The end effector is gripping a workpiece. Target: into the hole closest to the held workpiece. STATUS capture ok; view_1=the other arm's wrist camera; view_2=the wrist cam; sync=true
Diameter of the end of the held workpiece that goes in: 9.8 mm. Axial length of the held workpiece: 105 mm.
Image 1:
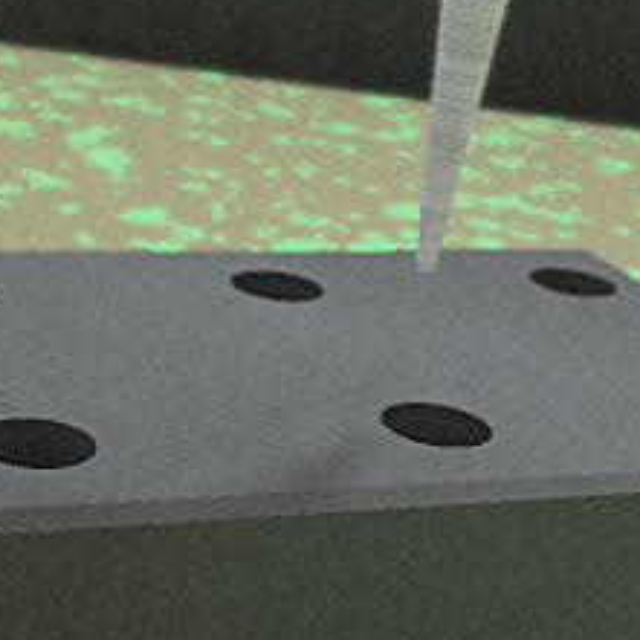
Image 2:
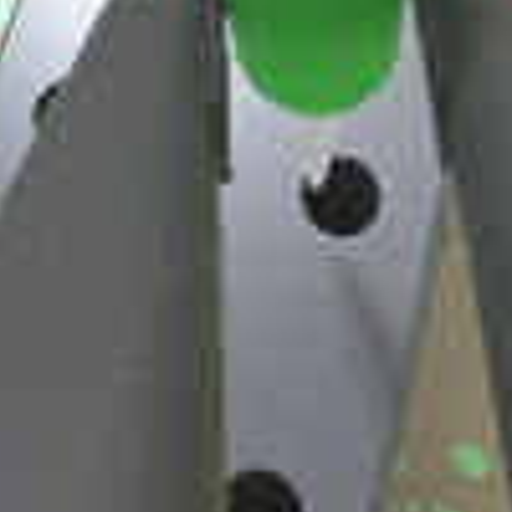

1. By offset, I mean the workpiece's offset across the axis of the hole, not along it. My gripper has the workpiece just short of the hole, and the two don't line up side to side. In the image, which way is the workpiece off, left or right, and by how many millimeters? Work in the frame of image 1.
Left, 4 mm

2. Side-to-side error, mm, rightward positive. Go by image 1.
-4 mm

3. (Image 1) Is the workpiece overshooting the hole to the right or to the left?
left

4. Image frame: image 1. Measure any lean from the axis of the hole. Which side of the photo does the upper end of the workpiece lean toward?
The right.

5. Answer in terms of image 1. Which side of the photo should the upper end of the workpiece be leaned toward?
The left.

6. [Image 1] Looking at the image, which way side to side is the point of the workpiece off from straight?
Left
